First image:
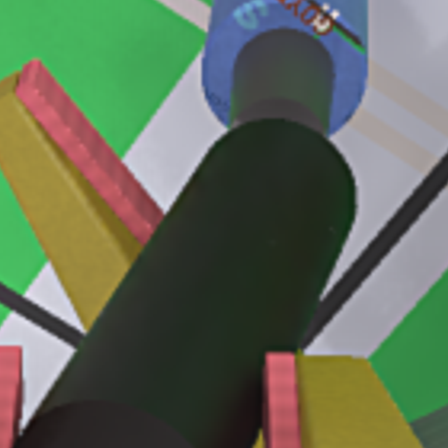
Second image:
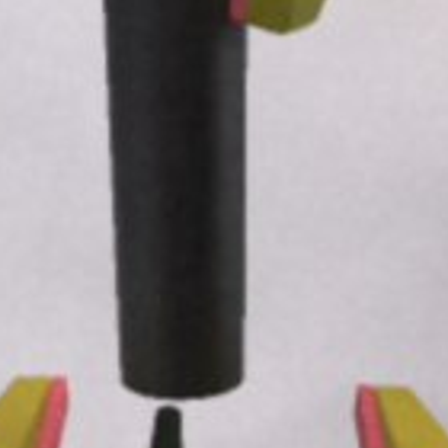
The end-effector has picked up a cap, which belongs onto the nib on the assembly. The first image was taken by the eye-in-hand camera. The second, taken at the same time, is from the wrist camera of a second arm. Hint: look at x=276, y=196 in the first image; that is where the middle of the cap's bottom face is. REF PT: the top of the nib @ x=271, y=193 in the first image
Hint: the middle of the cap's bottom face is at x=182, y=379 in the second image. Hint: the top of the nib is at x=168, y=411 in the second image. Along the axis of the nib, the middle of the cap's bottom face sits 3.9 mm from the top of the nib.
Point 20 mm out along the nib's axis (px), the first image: x=261, y=301
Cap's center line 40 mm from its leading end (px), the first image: x=166, y=394
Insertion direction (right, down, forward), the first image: [0.14, -0.57, 0.81]
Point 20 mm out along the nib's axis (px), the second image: x=177, y=254
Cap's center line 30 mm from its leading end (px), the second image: x=177, y=114
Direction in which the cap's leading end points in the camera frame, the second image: [0.03, 0.92, 0.39]
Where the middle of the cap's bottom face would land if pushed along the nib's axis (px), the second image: x=180, y=408
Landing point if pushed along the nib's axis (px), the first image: x=278, y=176
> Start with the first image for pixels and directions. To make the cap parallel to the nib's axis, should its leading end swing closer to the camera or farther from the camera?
Closer
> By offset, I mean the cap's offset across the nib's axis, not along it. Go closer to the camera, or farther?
Farther.
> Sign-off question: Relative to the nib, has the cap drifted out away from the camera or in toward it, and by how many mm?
In toward the camera, 1.7 mm
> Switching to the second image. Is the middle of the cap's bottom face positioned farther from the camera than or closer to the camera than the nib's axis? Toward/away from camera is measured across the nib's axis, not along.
Farther
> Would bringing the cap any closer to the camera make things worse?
No
